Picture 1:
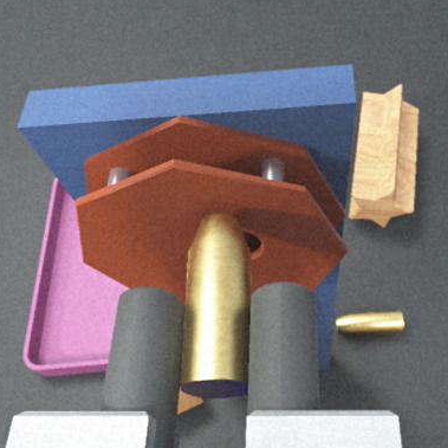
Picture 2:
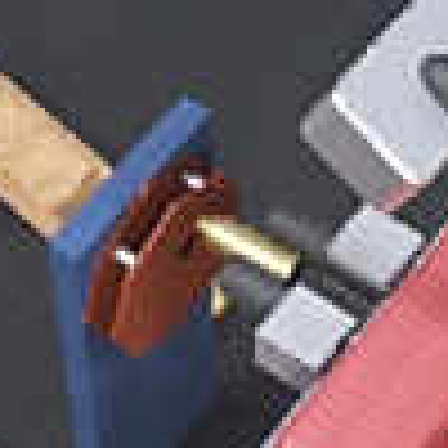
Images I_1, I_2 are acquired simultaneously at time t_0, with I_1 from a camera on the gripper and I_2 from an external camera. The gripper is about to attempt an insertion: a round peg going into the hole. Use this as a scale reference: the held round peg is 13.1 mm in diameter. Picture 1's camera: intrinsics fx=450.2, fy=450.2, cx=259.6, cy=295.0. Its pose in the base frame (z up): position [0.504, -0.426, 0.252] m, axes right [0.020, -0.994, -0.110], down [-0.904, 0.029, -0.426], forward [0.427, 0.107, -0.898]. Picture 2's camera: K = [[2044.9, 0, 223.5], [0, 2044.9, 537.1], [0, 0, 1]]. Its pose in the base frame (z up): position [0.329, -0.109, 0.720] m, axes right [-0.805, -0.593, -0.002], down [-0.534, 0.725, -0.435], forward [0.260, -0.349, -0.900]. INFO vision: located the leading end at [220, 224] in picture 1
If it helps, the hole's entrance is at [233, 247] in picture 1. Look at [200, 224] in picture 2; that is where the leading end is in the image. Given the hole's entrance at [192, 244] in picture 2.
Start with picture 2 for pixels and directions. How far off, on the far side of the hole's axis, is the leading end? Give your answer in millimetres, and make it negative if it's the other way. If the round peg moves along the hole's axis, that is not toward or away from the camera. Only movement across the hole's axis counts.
-13.4

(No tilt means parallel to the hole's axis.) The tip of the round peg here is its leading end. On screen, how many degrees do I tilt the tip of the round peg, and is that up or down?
3°, up

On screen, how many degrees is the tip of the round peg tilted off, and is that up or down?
3°, down
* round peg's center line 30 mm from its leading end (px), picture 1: [217, 356]
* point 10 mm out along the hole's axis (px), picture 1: [232, 282]
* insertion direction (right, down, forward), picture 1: [0.02, -0.90, 0.43]
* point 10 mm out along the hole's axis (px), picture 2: [217, 259]
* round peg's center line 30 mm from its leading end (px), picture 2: [278, 266]
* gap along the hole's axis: 3.6 mm
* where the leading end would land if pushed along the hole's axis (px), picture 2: [191, 218]
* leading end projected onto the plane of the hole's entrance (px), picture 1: [221, 211]

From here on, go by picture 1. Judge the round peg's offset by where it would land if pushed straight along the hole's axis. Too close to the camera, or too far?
Too close.

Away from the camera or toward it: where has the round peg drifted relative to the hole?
Toward it
